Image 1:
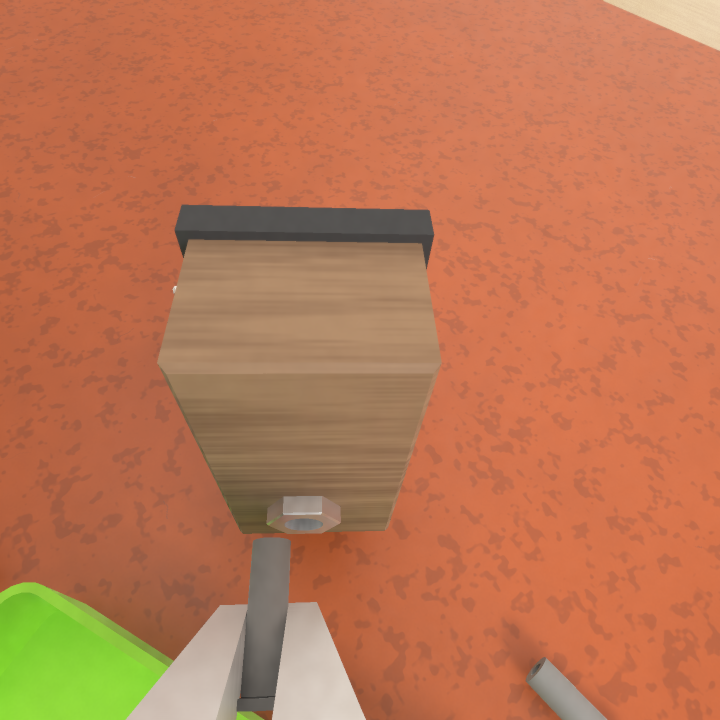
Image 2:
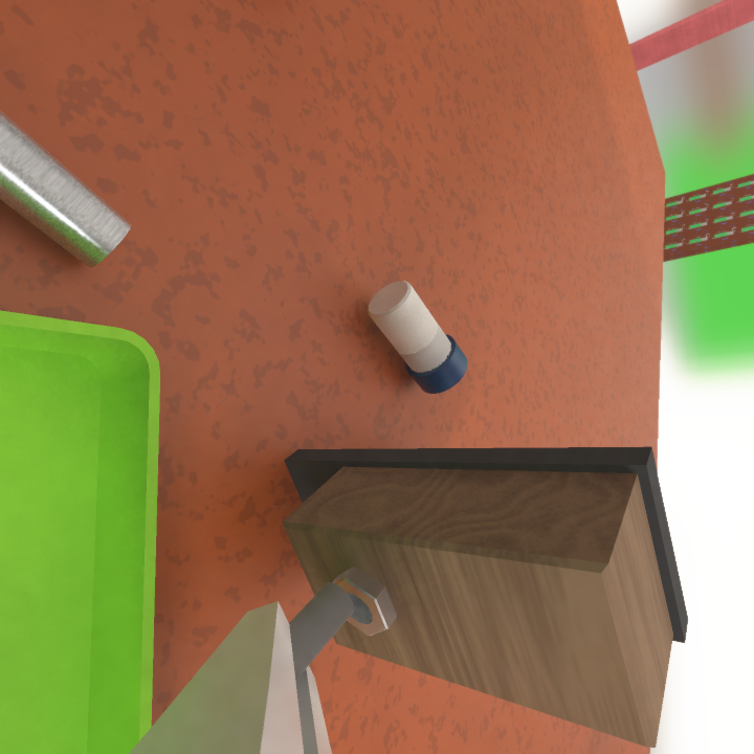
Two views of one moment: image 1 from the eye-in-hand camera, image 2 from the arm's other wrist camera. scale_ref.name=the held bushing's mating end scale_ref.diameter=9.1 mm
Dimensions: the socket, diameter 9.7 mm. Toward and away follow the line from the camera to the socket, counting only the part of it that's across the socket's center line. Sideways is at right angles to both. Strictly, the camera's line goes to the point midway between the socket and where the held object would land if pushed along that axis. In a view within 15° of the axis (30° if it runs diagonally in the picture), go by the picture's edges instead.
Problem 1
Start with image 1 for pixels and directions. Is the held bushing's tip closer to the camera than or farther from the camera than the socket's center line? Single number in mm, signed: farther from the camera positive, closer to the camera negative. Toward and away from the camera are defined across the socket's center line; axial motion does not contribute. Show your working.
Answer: Image 1: leading end at (271, 541), socket at (303, 524)
Image 2: leading end at (339, 598), socket at (356, 608)
Let g be the gap along the axis, d the offset away from image 1's camera, and s the offset to the right in image 1
s ≈ -7.5 mm
In image 1 it looks 3.8 mm out along the axis: 0.96 g + 0.29 d + 0.01 s = 3.8
In image 2 it looks -4.5 mm across the axis (right is positive): -0.74 d + 0.67 s = -4.5
Solving: g = 4.3 mm, d = -0.7 mm
Answer: -0.7
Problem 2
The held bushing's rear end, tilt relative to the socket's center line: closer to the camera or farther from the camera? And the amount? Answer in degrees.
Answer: 3° farther
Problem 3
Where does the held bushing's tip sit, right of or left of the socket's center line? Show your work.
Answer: Leading end at (271, 541), socket at (303, 524)
Gap along the axis ≈ 4.3 mm
Pushed straight in, it lands at (273, 523)
Its miss has a component of 30.6 px left
Scale that way ≈ 4.07 px/mm
Offset = 30.6 / 4.07 = 7.5 mm
Answer: Left
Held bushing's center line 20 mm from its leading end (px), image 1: (266, 637)
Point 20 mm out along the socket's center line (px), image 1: (301, 614)
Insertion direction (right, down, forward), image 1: [-0.04, -0.81, 0.58]
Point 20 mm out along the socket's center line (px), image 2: (303, 676)
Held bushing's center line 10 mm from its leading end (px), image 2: (310, 630)
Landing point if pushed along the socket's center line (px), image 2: (350, 585)
